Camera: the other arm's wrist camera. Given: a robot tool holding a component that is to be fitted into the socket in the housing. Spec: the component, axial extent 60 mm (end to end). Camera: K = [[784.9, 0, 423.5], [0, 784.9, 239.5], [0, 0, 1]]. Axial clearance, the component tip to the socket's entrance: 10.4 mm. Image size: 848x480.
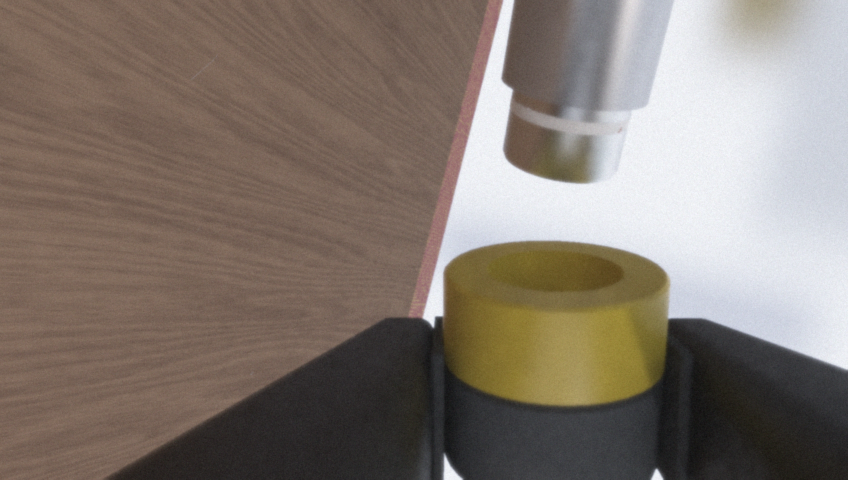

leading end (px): [558, 162]
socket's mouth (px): [554, 269]
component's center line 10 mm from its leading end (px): [574, 84]
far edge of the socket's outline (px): [555, 250]
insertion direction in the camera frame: [0.01, 0.96, 0.27]
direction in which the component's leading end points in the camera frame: [-0.12, 0.89, 0.44]
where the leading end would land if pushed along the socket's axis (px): [556, 241]

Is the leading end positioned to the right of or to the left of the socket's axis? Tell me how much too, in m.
right, 0.0001 m

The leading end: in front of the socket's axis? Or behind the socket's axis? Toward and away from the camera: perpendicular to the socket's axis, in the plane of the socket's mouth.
behind

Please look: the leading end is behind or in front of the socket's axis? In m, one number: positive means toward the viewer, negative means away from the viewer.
-0.0120

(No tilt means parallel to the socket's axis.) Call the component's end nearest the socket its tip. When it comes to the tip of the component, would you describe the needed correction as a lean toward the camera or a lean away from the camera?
Toward

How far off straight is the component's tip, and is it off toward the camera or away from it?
9°, away from the camera
